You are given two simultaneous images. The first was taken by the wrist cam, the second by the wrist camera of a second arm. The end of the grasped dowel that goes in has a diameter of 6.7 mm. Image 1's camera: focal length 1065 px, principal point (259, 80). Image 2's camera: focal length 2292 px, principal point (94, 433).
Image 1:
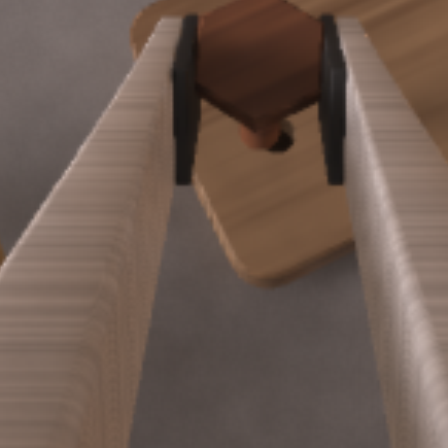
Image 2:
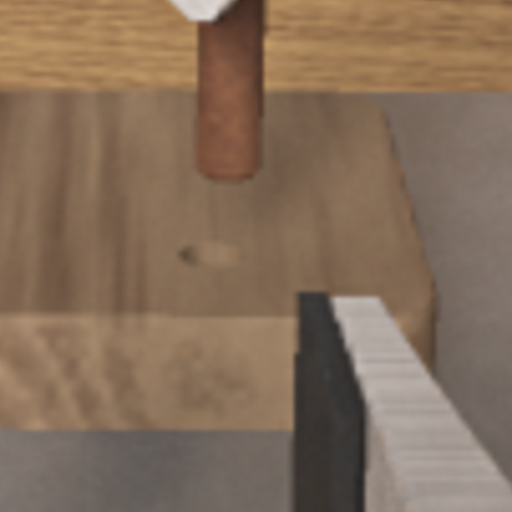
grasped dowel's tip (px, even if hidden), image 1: (259, 132)
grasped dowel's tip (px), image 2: (228, 173)
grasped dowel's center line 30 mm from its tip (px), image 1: (259, 70)
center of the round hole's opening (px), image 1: (276, 134)
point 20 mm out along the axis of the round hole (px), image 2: (216, 72)
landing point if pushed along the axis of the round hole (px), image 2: (225, 270)
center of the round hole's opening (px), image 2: (212, 255)
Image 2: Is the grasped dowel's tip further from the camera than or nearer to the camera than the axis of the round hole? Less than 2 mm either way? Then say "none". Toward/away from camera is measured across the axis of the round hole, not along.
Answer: nearer
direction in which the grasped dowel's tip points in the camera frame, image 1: [0.00, 0.34, 0.94]
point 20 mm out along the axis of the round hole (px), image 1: (278, 98)
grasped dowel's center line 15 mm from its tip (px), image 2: (231, 30)
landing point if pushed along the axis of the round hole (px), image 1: (259, 150)
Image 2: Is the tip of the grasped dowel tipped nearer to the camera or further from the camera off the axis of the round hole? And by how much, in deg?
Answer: 0°
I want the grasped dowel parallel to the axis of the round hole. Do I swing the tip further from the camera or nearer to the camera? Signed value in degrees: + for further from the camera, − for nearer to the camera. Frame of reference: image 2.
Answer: 0
